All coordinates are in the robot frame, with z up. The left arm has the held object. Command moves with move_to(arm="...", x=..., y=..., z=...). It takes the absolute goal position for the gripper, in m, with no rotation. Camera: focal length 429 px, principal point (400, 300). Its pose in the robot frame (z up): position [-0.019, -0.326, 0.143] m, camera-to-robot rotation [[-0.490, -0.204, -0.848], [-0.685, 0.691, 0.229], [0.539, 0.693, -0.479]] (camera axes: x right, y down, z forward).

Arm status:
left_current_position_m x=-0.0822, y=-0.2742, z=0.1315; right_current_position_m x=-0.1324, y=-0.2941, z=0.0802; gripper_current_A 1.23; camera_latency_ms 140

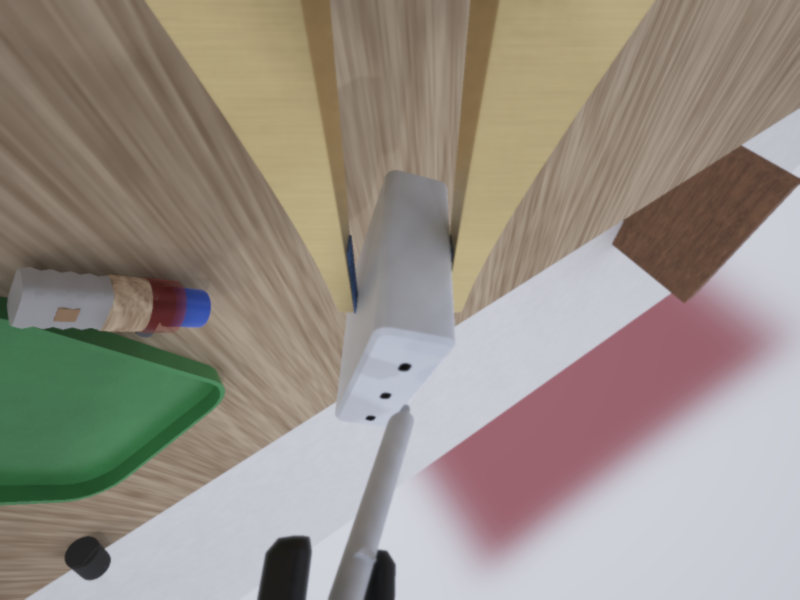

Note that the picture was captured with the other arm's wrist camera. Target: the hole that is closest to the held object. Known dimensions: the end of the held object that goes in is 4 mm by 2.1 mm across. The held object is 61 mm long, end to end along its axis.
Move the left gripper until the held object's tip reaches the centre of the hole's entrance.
move_to(arm="left", x=-0.0826, y=-0.2799, z=0.1237)
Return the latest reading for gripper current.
1.23 A
